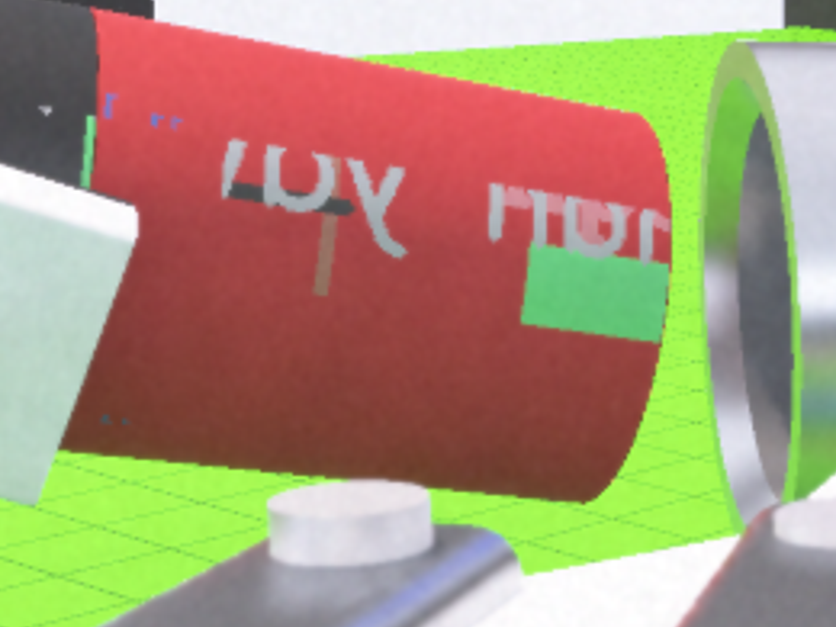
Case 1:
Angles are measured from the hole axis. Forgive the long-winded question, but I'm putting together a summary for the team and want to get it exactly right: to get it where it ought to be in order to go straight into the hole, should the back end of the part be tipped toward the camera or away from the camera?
Away
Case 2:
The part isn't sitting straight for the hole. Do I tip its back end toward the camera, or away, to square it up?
Away
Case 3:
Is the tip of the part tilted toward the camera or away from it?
away
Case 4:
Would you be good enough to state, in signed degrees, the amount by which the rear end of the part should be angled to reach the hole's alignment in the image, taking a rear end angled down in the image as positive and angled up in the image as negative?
+10.0°
